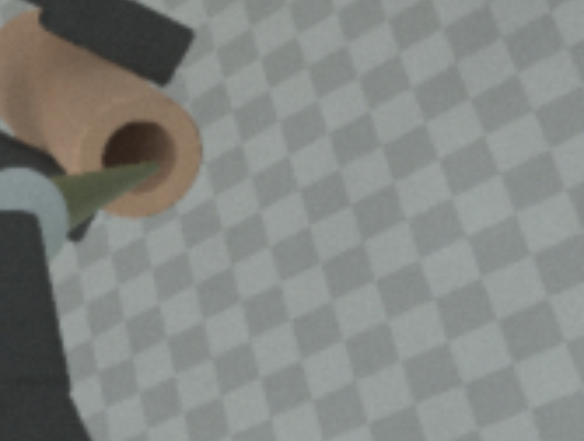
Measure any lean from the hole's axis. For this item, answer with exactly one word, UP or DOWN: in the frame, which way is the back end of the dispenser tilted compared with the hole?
UP
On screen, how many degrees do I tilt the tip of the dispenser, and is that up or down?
2°, up
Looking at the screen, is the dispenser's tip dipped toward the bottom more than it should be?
Yes
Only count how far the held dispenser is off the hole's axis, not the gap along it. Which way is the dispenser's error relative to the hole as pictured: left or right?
Left
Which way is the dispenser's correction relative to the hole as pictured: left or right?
Right
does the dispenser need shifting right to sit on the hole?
yes
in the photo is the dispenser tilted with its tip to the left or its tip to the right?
right
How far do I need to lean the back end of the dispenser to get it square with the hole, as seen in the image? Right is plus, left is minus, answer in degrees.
34°
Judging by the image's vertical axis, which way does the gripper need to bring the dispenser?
Down
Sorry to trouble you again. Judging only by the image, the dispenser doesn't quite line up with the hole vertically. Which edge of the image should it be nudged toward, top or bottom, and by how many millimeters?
Bottom, 1 mm
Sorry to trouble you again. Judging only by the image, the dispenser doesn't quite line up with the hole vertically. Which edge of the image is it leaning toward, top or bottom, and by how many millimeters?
Top, 1 mm
